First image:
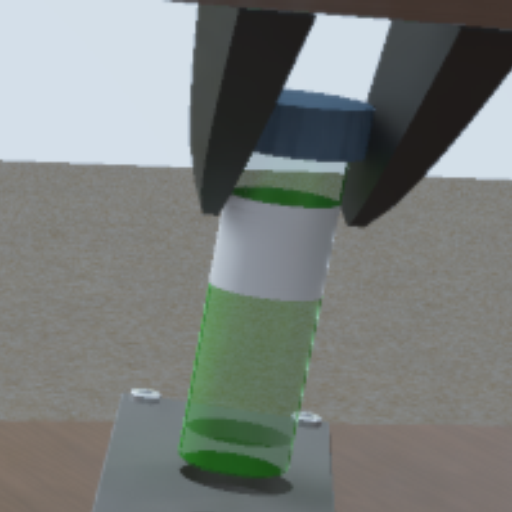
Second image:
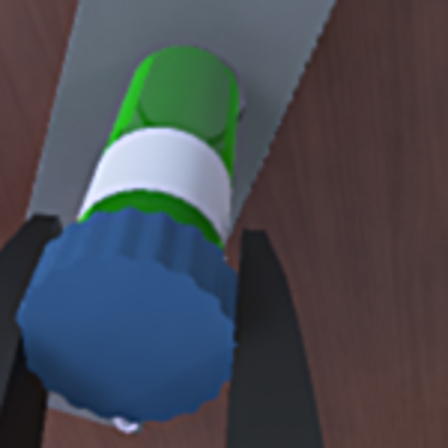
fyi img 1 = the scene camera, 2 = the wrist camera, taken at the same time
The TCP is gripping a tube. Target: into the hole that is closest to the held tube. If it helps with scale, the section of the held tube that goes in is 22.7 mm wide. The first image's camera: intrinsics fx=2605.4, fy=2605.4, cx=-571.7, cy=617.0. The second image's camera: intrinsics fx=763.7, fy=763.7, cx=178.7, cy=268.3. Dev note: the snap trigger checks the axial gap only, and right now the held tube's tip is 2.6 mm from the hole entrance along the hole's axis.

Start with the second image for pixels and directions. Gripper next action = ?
Move the tube 1.1 mm right and 1.5 mm farther from the camera. Then slide it straight in.
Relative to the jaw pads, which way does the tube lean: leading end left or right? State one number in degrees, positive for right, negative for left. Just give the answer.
0
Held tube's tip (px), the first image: [232, 464]
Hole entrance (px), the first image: [235, 478]
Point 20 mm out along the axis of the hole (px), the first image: [253, 387]
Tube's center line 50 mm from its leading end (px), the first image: [276, 231]
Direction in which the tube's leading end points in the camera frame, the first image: [-0.08, 0.94, 0.34]
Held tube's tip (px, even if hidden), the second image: [184, 97]
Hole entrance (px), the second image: [189, 100]
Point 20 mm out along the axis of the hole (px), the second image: [179, 143]
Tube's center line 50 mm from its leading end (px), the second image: [153, 229]
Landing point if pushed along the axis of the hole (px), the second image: [185, 92]
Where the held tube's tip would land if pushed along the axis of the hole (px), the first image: [230, 476]
